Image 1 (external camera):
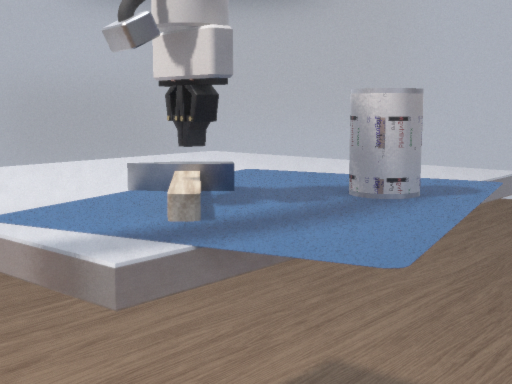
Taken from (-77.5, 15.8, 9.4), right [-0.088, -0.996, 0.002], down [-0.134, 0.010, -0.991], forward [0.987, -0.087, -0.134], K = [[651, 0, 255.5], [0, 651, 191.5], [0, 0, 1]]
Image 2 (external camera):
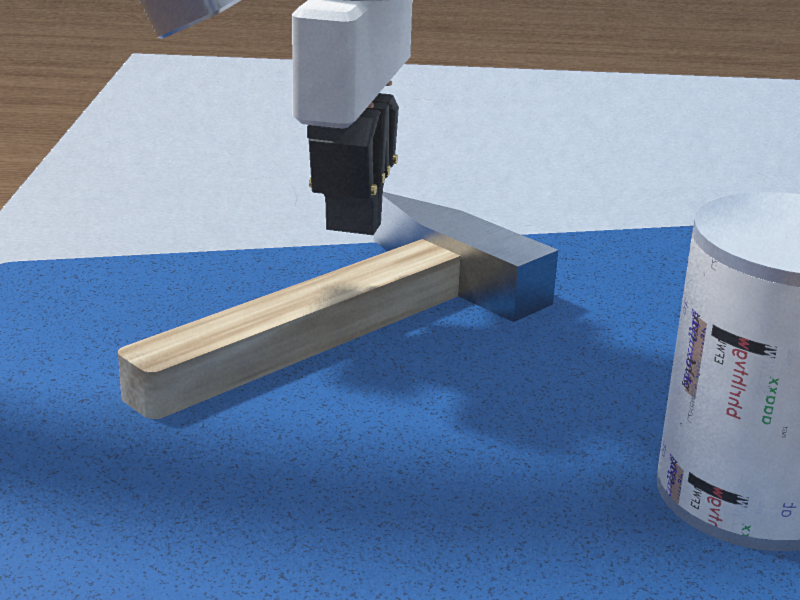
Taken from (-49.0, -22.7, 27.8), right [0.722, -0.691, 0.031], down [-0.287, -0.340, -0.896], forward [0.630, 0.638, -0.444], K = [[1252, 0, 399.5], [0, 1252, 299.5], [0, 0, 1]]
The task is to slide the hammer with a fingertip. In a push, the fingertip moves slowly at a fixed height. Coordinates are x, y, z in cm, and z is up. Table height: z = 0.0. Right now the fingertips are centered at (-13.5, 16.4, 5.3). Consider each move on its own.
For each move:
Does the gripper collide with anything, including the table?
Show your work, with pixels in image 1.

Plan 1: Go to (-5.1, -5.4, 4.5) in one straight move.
Path of the gripper's tip: (192, 146) to (385, 148)
Height above the table: 5.3 cm to 4.5 cm
After 14.5 cm, the body of the gripper hits the can at (358, 91).
Answer: Yes

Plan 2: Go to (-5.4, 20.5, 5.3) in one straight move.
Path of the gripper's tip: (192, 146) to (155, 141)
Height above the table: 5.3 cm to 5.3 cm
Nothing is in the way.
Answer: No

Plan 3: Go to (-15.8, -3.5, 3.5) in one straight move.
Path of the gripper's tip: (192, 146) to (397, 165)
Height above the table: 5.3 cm to 3.5 cm
After 17.4 cm, a finger hits the can at (363, 133).
Answer: Yes

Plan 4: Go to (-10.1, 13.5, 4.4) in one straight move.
Path of the gripper's tip: (192, 146) to (221, 152)
Height above the table: 5.3 cm to 4.4 cm
Nothing is in the way.
Answer: No

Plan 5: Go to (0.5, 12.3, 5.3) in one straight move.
Path of the gripper's tip: (192, 146) to (227, 138)
Height above the table: 5.3 cm to 5.3 cm
Nothing is in the way.
Answer: No
